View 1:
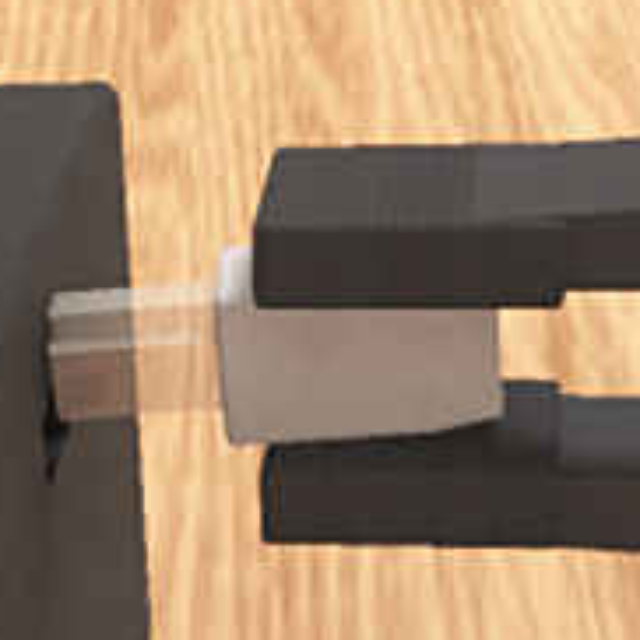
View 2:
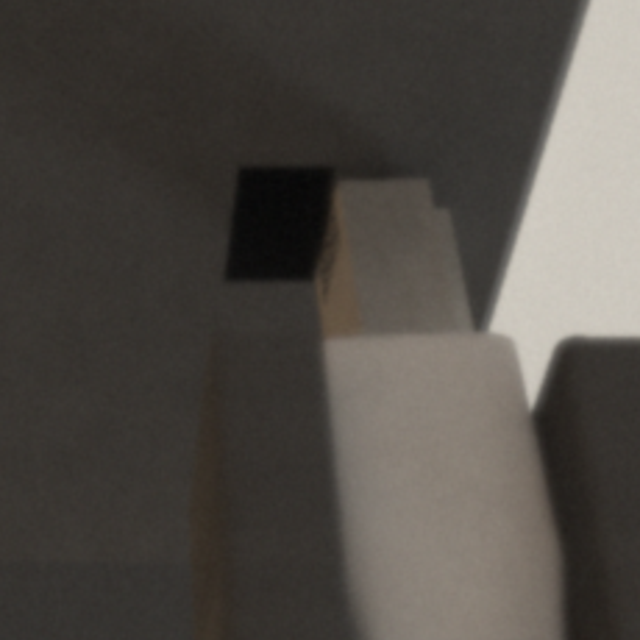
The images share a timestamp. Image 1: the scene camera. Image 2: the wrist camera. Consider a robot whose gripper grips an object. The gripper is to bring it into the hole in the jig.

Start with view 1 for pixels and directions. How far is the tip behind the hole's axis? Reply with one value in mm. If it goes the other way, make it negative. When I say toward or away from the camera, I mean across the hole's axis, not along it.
-3.3
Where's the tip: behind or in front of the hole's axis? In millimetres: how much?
In front, 3.3 mm
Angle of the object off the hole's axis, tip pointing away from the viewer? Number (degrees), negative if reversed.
-2.4
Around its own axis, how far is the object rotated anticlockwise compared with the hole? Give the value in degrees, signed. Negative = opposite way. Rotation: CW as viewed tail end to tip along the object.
0.0
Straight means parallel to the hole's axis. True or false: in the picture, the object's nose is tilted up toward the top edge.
False
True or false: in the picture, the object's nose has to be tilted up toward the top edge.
True
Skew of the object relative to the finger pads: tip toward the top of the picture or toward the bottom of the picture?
Down
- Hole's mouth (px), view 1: [56, 427]
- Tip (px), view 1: [58, 360]
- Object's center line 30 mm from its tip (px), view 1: [390, 334]
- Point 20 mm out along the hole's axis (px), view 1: [271, 429]
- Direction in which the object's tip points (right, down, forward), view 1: [-0.98, 0.06, 0.20]
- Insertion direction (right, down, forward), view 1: [-0.97, -0.03, 0.24]
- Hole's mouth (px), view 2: [277, 226]
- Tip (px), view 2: [369, 230]
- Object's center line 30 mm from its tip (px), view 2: [427, 569]
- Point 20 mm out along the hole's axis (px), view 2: [294, 429]
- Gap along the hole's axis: 0.7 mm
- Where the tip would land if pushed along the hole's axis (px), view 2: [368, 224]
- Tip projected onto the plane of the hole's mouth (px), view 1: [50, 360]
